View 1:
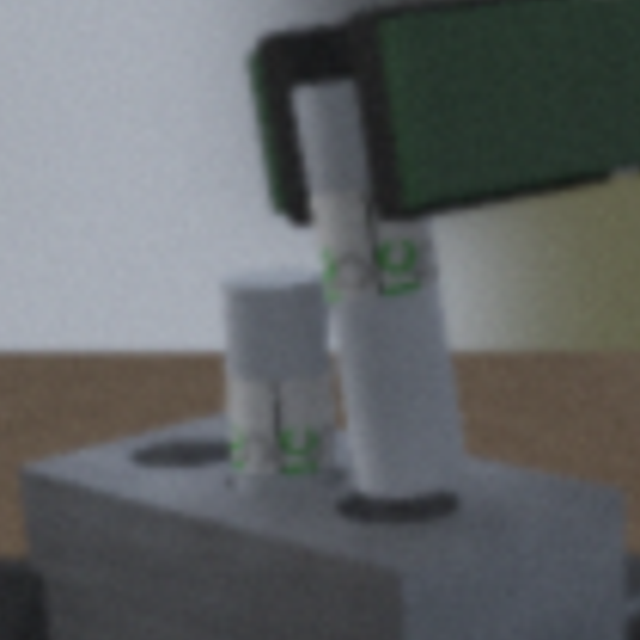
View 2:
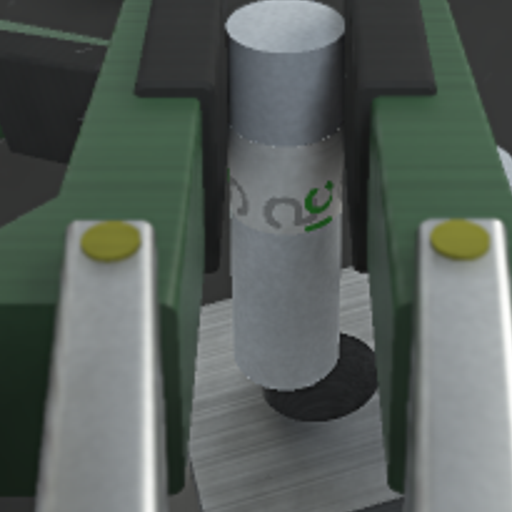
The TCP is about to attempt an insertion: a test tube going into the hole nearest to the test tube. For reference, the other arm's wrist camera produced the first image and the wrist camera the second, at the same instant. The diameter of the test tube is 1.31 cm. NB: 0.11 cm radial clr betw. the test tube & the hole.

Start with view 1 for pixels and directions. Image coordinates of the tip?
(413, 485)

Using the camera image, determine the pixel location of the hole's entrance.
(399, 504)

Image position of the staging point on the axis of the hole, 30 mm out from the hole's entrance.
(388, 252)

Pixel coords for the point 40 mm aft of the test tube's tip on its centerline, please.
(360, 137)

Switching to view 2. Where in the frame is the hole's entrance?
(320, 375)

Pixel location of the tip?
(286, 357)

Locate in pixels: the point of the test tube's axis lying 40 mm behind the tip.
(285, 73)

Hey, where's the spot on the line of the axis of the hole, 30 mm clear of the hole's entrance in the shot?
(292, 181)

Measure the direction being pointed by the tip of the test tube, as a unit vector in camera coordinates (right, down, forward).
[0.00, 0.90, 0.43]

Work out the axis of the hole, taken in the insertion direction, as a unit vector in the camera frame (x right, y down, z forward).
[0.11, 0.87, 0.48]

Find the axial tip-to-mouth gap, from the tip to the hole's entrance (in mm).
3.3 mm

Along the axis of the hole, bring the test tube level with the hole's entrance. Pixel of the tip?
(289, 376)

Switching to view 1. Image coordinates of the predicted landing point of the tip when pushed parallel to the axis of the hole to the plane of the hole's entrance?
(415, 512)

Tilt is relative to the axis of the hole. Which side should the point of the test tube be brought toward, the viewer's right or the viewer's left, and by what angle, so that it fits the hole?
The viewer's left, 6.4°

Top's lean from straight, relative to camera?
4.1° away from the camera.

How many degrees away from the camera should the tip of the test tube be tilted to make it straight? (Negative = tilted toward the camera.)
4.1°

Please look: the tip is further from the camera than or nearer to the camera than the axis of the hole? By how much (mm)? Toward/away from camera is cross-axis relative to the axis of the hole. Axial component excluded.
nearer, 3.5 mm

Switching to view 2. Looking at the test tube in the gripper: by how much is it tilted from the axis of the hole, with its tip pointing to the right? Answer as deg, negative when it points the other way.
-7.1

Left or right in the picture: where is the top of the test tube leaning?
Right
